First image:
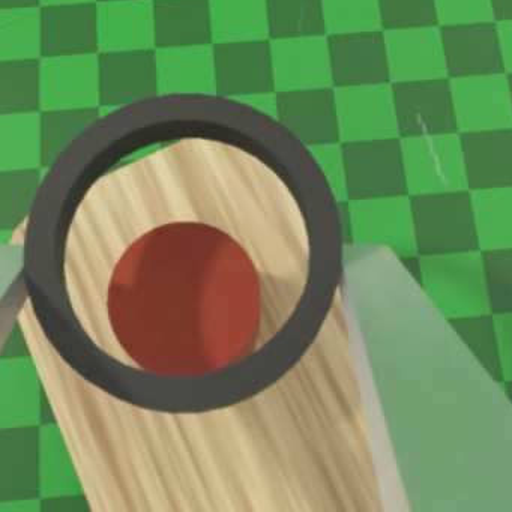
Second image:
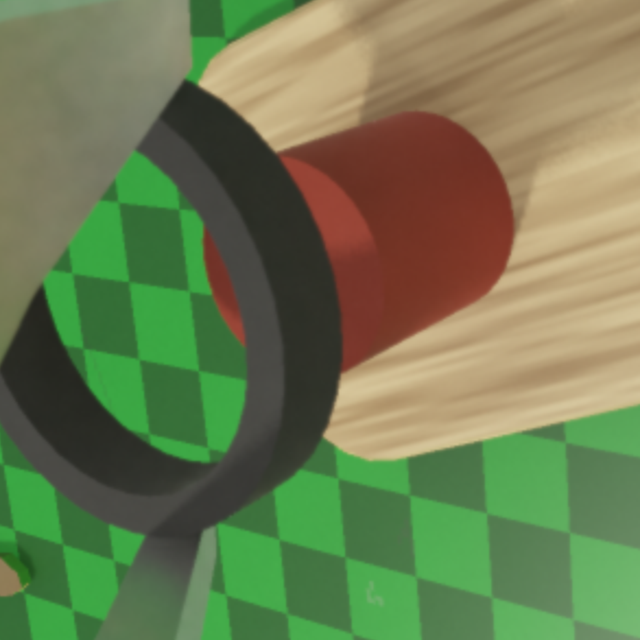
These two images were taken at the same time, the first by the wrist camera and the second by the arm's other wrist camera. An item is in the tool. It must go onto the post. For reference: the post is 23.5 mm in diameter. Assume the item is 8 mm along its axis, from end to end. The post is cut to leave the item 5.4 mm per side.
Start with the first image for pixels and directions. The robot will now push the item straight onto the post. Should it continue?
Yes. It's lined up and straight, so push it straight on.
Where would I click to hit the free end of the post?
(183, 296)
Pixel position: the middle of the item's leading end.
(186, 254)
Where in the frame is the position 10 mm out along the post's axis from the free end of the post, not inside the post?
(179, 284)
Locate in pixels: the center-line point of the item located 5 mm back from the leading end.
(184, 246)
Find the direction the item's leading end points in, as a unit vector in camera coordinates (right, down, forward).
[0.00, 0.40, 0.92]
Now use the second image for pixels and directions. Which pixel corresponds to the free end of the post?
(289, 270)
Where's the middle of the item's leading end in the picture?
(165, 291)
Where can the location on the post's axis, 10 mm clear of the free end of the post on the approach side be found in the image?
(222, 298)
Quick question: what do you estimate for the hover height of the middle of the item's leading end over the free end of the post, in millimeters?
14
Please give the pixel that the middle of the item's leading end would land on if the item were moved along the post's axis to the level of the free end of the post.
(262, 252)
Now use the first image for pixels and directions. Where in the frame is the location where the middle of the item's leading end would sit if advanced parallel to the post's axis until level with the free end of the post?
(192, 274)
